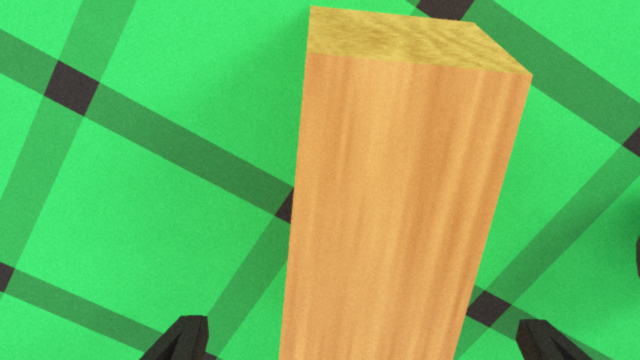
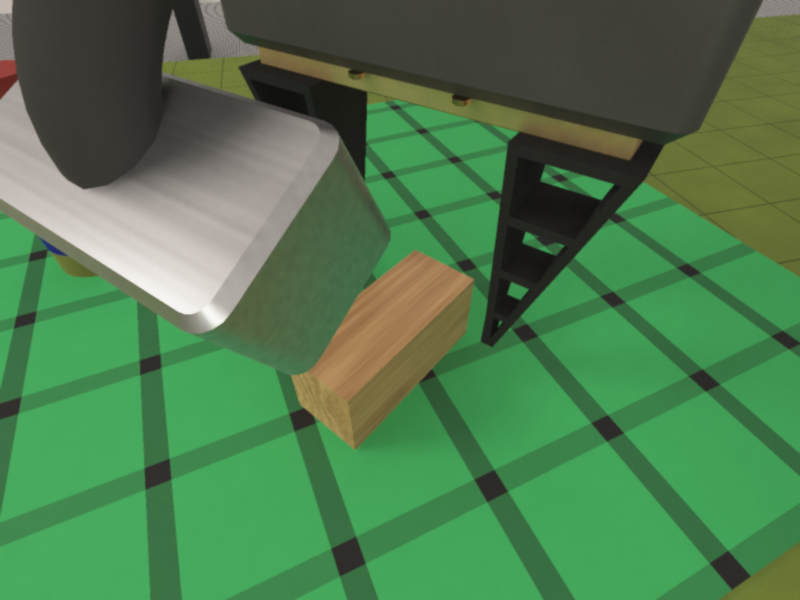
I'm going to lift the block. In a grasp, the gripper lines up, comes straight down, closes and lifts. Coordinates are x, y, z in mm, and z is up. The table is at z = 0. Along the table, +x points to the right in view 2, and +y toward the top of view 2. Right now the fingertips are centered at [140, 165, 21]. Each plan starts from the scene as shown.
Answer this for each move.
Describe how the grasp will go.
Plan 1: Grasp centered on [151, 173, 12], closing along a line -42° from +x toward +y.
It's held firmly, and lifts cleanly.
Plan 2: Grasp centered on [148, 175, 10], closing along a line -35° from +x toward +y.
It's held firmly, and lifts cleanly.
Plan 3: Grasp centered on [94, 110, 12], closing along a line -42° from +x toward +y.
The fingers miss it, and close on air.
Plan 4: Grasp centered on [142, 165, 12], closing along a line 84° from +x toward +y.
A finger hits the block on the way in.
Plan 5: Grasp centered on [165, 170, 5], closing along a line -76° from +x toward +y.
A finger catches its edge, and pushes it aside.
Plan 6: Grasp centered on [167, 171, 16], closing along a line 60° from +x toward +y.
A finger catches its edge, and pushes it aside.
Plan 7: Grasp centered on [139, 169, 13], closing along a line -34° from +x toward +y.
It's held firmly, and lifts cleanly.
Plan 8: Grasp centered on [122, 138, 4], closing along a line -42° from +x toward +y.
It's held firmly, and lifts cleanly.
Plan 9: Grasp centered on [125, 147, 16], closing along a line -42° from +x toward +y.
It's held firmly, and lifts cleanly.
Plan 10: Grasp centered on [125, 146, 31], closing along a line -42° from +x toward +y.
It's held firmly, and lifts cleanly.
